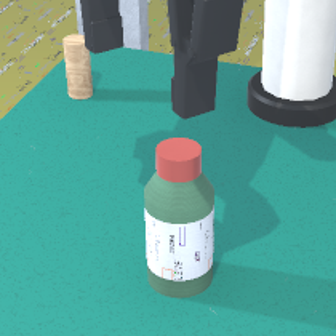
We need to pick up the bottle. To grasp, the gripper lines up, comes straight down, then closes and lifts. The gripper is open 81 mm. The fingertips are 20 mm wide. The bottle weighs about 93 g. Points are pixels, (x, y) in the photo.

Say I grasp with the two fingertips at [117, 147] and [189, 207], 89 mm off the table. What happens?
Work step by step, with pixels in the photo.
Way in: clear.
The fingers overlap it by 12 mm from their tips.
They meet a corner or a slope.
That's too steep for friction to hold.
Answer: It slips out as the fingers close.
